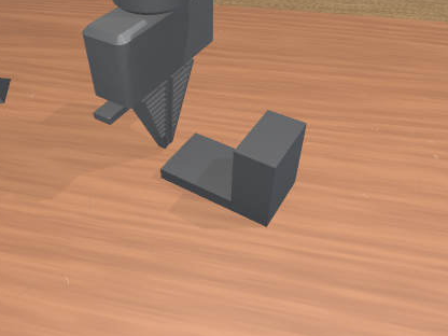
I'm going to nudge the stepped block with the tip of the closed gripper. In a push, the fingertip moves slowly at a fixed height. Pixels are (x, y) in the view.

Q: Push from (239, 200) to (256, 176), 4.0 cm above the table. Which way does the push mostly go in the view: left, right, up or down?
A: up

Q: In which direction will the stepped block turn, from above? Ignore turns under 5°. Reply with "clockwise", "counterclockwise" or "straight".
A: counterclockwise
